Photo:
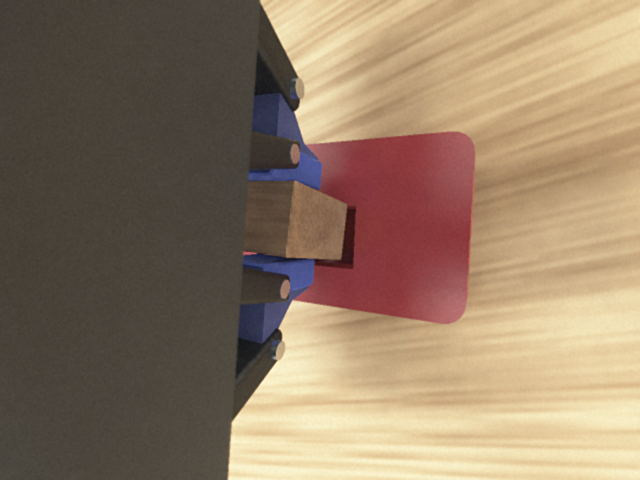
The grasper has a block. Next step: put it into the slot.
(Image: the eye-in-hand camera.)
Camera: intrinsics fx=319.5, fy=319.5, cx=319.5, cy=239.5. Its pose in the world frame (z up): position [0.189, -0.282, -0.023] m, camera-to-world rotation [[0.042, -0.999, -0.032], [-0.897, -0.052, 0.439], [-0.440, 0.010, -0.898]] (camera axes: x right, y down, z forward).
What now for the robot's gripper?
Swing the block's rear end 4.7° toward the bottom of the picture, pivoting on its leading end. Twist it 2.3° anticlockwise, as seen from its rear end. Shift the block 2.2 mm toward the bottom of the picture and 1.5 mm nearer to the camera. Then push it straight in.
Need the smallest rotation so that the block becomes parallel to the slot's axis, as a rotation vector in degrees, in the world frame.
[1, -5, 0]
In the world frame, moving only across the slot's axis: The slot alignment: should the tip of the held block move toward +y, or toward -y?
-y
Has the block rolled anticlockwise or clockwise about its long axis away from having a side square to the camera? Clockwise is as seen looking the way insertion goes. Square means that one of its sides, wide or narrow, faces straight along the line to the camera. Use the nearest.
anticlockwise
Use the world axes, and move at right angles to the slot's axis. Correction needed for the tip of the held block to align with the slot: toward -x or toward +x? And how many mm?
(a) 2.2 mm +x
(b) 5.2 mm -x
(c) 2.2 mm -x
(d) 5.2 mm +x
c
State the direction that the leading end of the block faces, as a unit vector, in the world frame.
[-0.08, -0.02, -1.00]
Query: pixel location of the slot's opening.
(326,236)
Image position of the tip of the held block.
(319,229)
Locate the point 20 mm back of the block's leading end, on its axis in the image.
(288,223)
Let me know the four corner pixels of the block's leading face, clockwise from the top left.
(299,202), (347,204), (341,259), (293,253)
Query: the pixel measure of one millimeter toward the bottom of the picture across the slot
2.9
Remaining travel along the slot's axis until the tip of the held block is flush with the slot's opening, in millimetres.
2.1 mm
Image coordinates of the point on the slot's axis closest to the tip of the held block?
(323,236)
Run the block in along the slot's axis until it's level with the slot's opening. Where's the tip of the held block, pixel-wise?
(322,229)
